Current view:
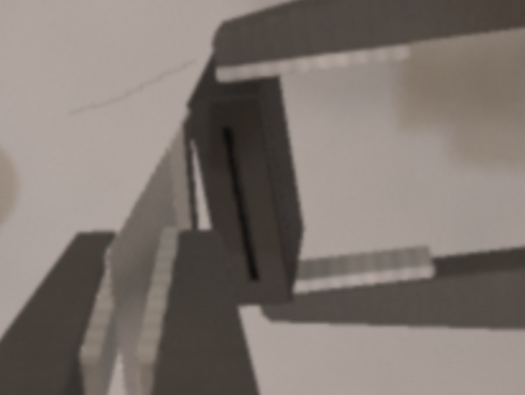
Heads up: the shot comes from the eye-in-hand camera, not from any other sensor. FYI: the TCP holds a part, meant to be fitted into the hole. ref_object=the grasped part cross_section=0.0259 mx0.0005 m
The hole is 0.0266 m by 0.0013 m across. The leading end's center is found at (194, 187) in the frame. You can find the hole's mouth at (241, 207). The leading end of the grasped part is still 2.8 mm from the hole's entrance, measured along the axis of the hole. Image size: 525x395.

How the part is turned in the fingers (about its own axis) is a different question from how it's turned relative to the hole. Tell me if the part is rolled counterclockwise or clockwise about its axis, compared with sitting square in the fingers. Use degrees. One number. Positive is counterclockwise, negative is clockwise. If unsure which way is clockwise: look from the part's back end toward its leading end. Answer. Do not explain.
1
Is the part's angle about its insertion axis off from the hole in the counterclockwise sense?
No.
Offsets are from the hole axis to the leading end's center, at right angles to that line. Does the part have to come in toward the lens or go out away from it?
out
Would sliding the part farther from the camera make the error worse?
No
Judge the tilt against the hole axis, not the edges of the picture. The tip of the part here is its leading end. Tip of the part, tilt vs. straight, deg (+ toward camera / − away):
7°
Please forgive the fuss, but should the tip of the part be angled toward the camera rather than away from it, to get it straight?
No
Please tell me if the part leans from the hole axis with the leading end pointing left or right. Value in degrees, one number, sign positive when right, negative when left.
3
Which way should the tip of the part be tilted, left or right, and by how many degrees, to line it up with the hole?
Left, 3 degrees
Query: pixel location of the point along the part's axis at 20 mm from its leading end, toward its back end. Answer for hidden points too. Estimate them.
(154, 268)
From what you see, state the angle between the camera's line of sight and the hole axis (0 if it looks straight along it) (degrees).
29
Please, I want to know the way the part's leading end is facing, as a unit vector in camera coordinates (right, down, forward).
[0.17, -0.48, 0.86]
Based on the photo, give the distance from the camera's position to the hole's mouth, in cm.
15.4 cm
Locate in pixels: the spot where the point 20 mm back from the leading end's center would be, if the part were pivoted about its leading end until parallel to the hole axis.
(166, 256)
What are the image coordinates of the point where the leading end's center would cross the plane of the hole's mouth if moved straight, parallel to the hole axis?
(197, 178)
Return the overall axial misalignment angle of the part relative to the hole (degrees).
8
